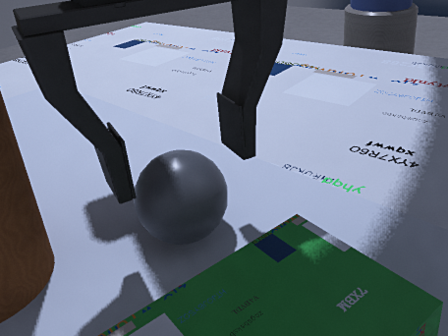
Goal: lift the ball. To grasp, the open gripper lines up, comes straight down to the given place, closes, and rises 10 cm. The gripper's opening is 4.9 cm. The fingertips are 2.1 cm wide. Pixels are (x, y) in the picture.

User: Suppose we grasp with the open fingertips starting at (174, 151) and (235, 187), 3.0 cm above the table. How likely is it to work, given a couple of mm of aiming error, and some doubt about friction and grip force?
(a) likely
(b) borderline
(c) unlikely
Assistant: b
